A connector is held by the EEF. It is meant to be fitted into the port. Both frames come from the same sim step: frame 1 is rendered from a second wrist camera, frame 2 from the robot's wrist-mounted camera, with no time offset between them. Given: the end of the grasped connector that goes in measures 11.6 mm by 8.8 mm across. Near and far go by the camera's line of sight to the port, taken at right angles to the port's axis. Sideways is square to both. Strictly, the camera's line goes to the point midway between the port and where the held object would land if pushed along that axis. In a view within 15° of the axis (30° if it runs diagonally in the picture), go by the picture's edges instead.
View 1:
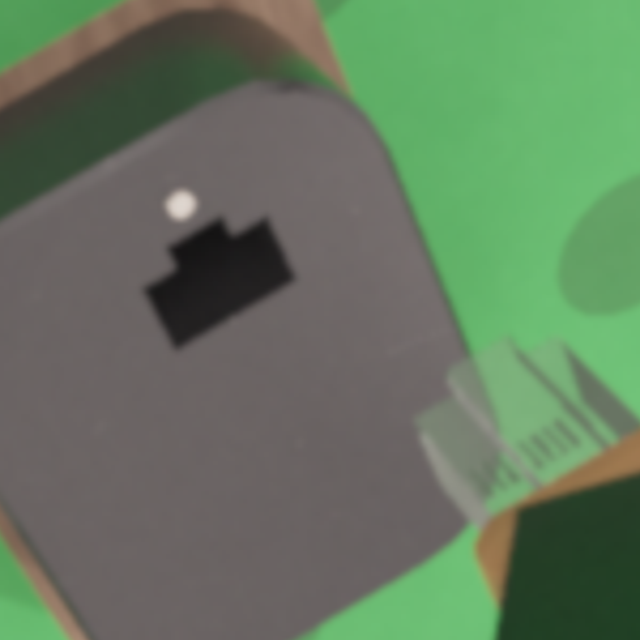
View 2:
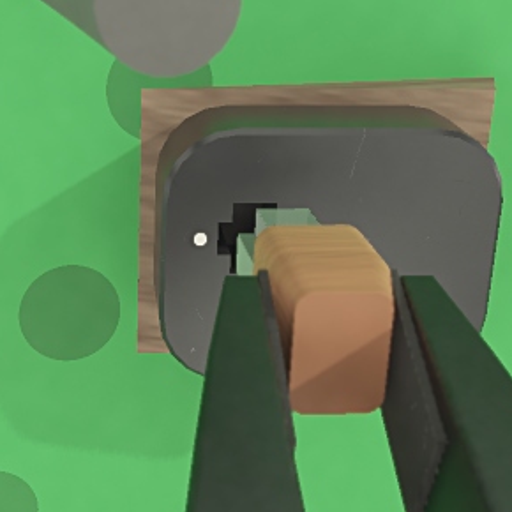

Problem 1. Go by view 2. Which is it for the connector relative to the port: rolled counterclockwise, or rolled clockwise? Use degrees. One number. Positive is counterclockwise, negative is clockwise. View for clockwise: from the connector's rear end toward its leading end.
0
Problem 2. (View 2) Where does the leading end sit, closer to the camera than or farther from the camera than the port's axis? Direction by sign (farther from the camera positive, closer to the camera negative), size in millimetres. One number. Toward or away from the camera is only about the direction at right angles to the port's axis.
-9.5
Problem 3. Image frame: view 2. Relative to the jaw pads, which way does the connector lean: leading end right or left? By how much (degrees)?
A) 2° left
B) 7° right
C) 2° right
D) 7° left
A
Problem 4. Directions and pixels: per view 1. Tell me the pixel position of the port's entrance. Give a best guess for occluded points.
(220,284)
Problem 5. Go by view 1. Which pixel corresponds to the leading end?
(497,408)
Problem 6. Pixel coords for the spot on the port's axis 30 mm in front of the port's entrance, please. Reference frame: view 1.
(361,464)
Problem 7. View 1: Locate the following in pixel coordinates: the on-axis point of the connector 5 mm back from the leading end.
(530,445)
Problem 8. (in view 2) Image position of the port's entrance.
(253,238)
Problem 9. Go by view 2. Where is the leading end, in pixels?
(279,251)
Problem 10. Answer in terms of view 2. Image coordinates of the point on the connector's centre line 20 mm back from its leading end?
(313,309)
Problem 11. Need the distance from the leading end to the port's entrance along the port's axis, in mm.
34.6
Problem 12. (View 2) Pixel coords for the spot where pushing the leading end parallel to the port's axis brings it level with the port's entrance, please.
(245,180)
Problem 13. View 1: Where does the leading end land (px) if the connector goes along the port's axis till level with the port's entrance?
(313,208)
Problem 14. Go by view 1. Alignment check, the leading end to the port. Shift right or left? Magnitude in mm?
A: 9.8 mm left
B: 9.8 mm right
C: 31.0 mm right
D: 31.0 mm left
A
